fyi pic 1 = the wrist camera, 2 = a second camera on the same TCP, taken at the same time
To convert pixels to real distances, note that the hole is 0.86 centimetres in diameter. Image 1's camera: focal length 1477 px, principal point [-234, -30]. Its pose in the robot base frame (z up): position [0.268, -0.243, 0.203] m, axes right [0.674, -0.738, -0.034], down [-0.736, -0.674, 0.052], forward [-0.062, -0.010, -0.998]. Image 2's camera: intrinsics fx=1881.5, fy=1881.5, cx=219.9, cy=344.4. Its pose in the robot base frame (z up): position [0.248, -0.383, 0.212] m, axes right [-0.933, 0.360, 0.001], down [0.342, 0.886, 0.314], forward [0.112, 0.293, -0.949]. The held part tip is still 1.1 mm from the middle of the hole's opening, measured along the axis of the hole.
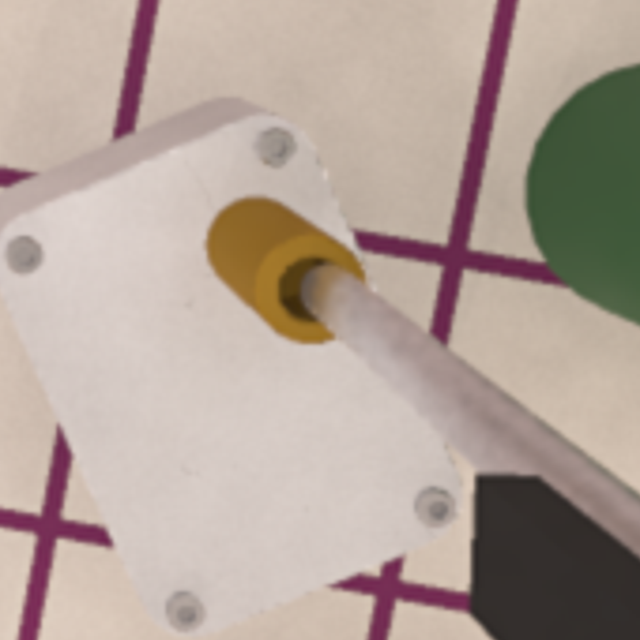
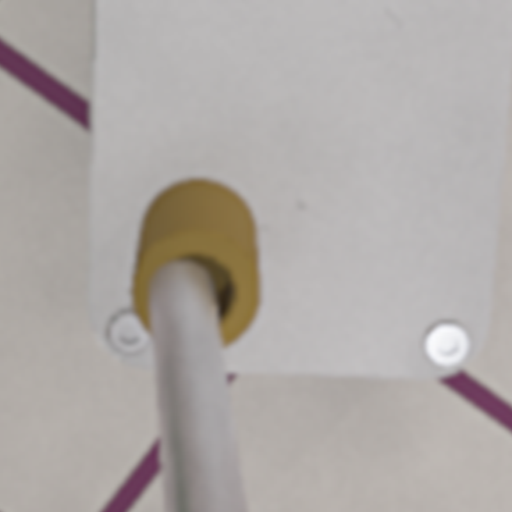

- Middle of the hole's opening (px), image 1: [312, 290]
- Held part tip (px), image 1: [329, 291]
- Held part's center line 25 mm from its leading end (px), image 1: [383, 338]
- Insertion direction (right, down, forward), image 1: [0.03, -0.05, 1.00]
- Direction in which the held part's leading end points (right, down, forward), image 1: [0.13, 0.00, 0.99]
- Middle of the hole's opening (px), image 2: [196, 293]
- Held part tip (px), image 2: [181, 290]
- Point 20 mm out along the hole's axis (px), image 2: [193, 349]
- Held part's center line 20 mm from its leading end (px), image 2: [189, 363]
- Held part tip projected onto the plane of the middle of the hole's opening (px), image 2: [181, 287]
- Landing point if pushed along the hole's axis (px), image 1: [326, 289]
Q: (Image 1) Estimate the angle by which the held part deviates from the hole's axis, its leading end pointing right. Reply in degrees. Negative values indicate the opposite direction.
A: 5
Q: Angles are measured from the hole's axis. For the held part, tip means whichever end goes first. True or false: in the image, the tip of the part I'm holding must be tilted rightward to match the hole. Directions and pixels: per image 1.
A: False
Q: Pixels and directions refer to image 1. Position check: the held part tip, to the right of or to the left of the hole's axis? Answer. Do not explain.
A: Right
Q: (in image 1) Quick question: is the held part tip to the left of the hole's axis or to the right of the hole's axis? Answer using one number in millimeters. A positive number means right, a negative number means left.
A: 1.8
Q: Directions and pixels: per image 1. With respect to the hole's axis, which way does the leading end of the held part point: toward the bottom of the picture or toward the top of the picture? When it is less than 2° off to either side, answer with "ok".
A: Down
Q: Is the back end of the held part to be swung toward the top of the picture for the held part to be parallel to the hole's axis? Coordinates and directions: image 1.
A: No
